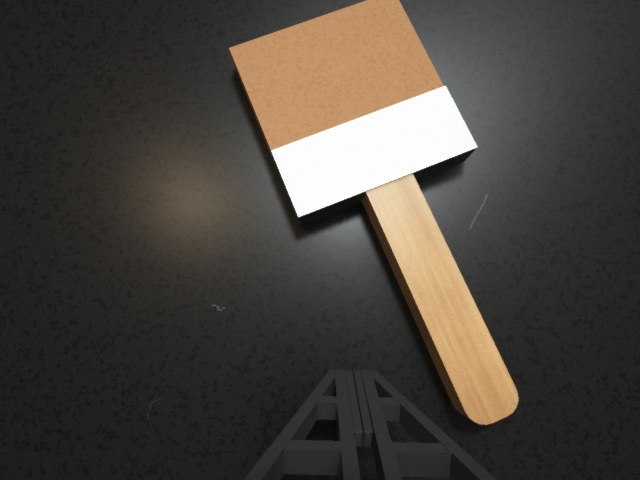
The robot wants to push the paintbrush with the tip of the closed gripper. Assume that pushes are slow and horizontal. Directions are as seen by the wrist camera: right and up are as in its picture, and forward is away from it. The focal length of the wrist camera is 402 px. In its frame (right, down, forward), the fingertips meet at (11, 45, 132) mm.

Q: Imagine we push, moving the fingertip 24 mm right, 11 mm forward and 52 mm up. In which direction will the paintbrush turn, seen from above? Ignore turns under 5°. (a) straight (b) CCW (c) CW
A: b

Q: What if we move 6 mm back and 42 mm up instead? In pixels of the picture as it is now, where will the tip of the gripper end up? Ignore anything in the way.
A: (354, 248)
